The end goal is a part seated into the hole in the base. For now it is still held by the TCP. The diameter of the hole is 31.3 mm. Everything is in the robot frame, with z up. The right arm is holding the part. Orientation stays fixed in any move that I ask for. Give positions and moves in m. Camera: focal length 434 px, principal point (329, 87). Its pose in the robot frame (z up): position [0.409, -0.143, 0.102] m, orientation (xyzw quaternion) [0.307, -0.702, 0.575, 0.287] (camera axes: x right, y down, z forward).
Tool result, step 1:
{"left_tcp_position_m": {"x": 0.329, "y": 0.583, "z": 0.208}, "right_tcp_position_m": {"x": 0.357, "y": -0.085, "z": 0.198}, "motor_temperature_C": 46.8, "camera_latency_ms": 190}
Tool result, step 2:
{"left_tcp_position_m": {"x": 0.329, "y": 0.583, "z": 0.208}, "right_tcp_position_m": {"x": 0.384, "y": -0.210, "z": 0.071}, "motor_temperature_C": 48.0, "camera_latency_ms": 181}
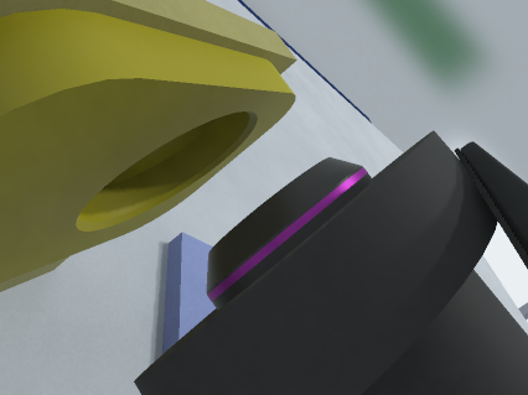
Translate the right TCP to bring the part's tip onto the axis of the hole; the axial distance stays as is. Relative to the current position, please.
{"x": 0.000, "y": 0.001, "z": -0.011}

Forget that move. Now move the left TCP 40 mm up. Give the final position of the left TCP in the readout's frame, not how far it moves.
{"x": 0.329, "y": 0.583, "z": 0.248}

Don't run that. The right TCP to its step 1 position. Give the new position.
{"x": 0.357, "y": -0.085, "z": 0.198}
